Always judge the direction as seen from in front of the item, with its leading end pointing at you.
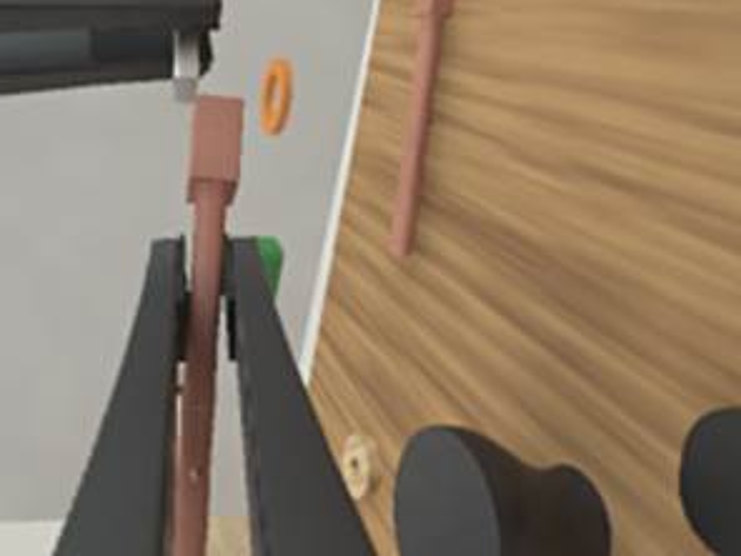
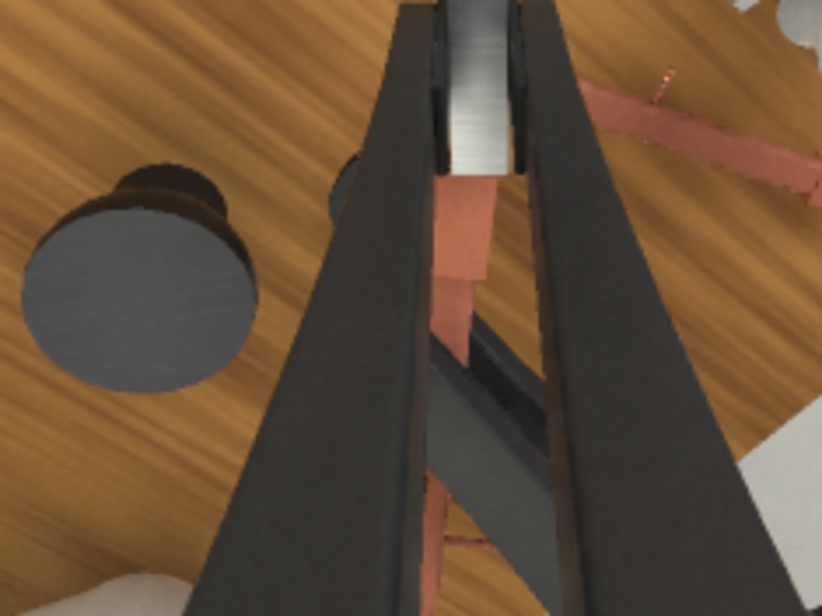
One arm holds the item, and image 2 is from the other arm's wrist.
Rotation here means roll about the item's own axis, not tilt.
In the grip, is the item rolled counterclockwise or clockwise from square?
counterclockwise
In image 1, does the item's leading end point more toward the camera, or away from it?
away
